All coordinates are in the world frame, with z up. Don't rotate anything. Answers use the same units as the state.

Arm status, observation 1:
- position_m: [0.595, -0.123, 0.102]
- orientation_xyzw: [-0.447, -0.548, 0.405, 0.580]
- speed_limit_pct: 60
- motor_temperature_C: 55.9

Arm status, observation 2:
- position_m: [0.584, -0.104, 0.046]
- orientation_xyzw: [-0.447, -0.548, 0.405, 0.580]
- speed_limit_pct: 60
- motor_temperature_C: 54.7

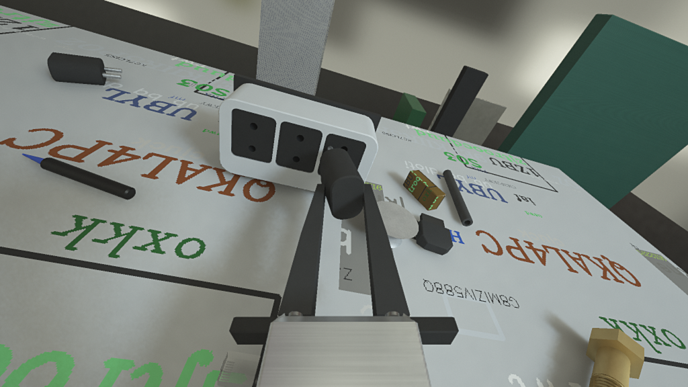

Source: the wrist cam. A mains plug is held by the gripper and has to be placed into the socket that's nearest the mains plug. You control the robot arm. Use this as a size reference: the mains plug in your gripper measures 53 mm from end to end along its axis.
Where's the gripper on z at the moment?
0.046
